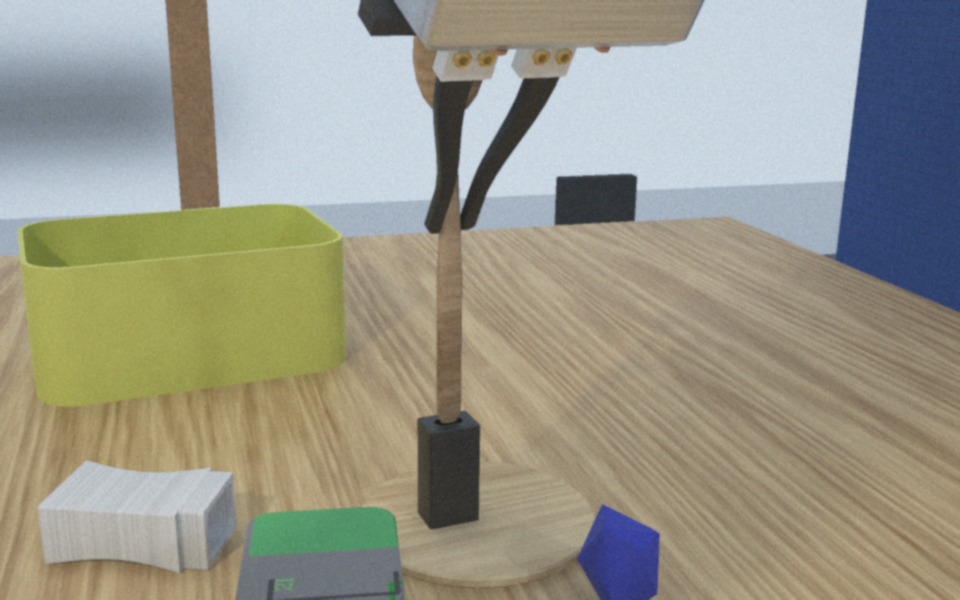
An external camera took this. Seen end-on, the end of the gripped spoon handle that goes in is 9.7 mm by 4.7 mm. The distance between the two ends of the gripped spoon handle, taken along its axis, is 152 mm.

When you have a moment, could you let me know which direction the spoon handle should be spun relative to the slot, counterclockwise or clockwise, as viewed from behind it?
Clockwise
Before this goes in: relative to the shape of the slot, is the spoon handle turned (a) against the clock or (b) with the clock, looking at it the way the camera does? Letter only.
a
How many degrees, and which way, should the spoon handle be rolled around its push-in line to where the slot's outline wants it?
7° clockwise.
